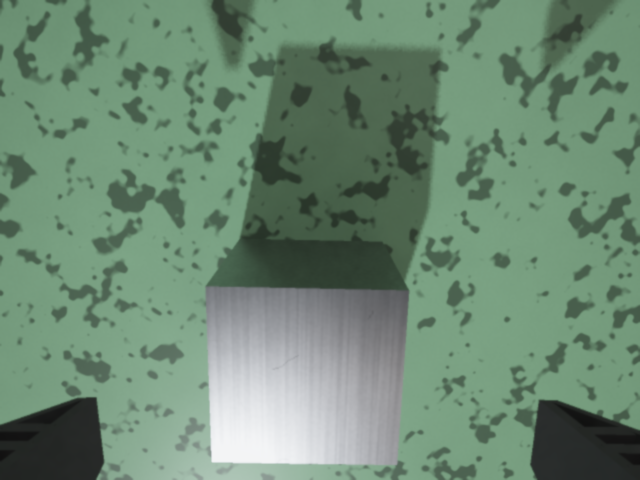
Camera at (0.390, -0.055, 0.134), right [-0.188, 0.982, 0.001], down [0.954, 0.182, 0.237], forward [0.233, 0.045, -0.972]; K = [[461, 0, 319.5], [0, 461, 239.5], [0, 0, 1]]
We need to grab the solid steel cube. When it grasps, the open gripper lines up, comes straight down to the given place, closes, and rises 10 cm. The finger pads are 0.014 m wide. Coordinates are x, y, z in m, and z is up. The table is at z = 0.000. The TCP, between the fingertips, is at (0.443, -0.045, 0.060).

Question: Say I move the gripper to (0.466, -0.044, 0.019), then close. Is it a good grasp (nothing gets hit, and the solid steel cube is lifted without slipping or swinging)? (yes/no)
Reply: yes

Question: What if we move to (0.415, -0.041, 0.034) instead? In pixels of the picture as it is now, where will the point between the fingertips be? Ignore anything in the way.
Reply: (361, 256)

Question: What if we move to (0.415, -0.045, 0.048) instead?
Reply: (348, 270)

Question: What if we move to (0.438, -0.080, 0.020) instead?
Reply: (192, 295)

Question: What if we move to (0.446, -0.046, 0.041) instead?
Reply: (313, 388)

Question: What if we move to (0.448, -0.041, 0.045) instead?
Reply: (334, 410)
